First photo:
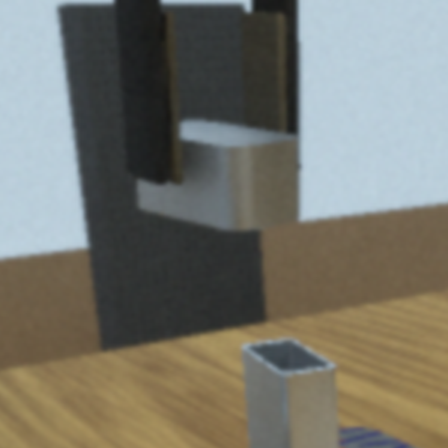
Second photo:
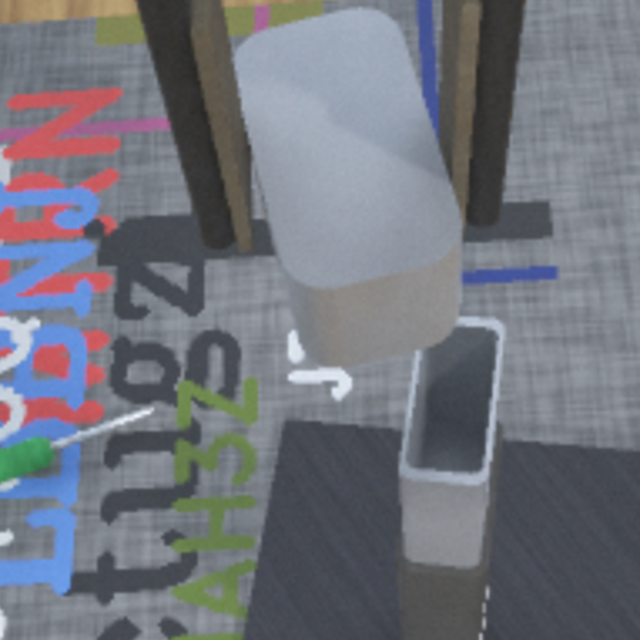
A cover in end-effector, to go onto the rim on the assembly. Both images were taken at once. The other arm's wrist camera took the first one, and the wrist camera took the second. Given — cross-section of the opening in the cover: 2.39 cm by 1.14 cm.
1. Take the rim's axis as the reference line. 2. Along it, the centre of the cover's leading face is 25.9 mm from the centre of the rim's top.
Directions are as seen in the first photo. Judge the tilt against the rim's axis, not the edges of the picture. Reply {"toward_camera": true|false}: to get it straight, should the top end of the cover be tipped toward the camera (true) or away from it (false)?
{"toward_camera": false}
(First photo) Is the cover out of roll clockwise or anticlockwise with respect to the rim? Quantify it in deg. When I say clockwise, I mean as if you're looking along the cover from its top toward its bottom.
Anticlockwise, 22°
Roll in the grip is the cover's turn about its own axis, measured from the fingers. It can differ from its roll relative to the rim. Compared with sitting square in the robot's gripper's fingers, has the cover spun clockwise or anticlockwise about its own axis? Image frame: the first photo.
Anticlockwise
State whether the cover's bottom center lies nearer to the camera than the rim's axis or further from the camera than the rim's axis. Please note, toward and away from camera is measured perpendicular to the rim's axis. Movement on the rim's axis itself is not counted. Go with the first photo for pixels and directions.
Nearer
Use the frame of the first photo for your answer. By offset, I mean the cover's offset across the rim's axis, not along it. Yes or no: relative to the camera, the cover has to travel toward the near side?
No
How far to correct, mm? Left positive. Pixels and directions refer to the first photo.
-10 mm
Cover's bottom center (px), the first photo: (219, 213)
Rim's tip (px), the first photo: (287, 355)
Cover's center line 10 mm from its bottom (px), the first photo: (215, 151)
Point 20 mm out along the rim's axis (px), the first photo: (279, 243)
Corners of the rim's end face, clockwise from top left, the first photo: (239, 345), (291, 337), (338, 367), (282, 375)
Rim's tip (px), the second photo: (453, 396)
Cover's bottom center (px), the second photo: (353, 236)
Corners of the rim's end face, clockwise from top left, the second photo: (421, 312), (506, 319), (487, 486), (397, 477)
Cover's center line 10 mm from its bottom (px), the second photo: (345, 165)
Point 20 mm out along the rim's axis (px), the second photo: (456, 286)
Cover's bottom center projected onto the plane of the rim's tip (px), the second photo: (368, 386)
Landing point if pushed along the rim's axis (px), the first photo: (231, 363)
